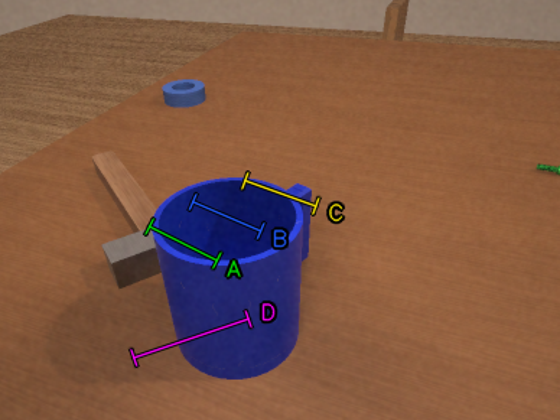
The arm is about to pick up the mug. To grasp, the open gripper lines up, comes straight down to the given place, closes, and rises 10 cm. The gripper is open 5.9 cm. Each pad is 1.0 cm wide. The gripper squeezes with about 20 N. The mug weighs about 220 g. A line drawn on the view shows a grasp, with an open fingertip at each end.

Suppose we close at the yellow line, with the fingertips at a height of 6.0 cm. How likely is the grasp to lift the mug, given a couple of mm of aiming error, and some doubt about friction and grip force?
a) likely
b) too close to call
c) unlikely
c
